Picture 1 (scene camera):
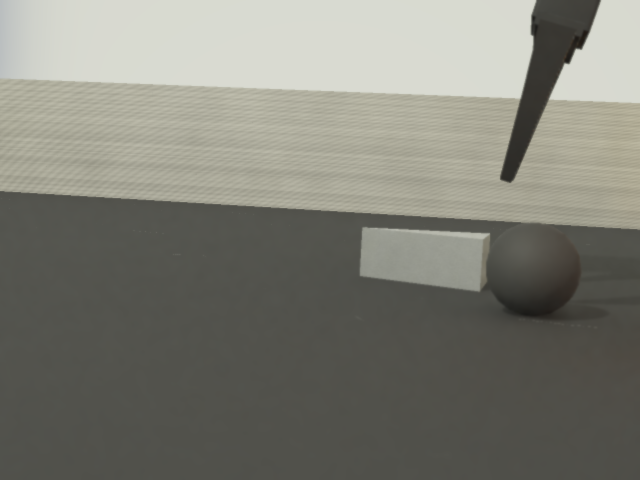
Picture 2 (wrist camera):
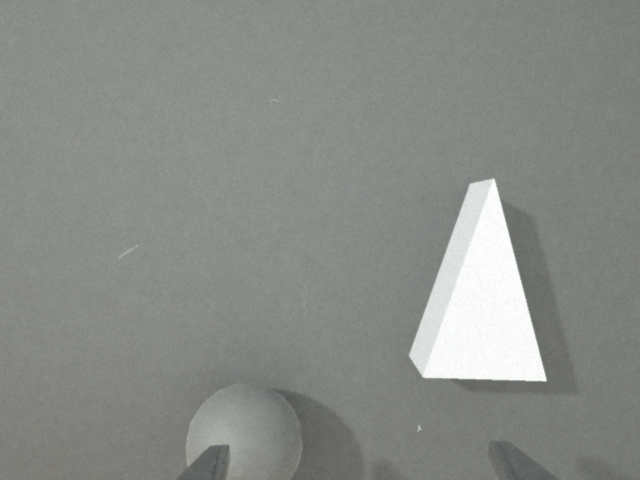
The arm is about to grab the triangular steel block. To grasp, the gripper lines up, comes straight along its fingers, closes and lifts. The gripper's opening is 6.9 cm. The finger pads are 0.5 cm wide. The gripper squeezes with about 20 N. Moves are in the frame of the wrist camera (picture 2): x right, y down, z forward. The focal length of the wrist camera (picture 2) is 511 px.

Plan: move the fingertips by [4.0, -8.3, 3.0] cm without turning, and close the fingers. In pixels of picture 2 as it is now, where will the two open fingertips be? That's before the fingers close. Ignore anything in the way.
[370, 158] and [580, 156]

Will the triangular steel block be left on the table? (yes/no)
yes
